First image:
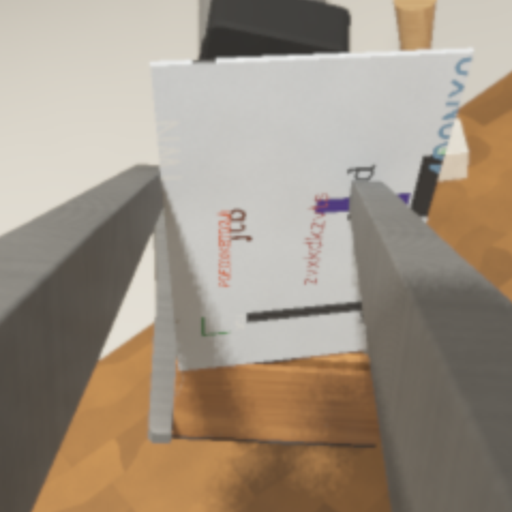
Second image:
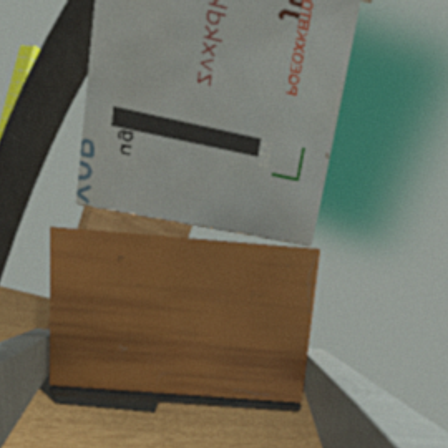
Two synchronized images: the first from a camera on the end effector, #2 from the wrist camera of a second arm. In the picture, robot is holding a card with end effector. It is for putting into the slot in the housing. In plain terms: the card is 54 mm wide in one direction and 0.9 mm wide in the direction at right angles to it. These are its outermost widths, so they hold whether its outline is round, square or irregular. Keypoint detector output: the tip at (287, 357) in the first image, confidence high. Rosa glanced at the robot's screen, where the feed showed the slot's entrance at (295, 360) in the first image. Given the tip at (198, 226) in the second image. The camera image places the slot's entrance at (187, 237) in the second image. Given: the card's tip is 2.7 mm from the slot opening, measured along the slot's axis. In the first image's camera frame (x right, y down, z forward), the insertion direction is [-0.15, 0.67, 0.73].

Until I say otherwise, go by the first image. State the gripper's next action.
Swing the card's back end 5 degrees right, pivoting on its tip. Roll it 9 degrees clockwise, as seen from its back end. Move the card 2.1 mm right and 1.6 mm to the far side. Then guide it straight in.

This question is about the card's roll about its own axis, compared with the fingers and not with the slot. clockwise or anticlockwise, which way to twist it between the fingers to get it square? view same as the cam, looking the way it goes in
clockwise
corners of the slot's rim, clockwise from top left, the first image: (185, 350), (399, 363), (401, 371), (184, 358)
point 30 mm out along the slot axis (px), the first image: (315, 284)
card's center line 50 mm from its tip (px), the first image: (302, 214)
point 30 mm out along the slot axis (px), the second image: (196, 90)
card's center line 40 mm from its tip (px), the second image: (228, 27)
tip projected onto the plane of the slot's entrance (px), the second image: (197, 238)
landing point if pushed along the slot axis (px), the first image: (285, 363)
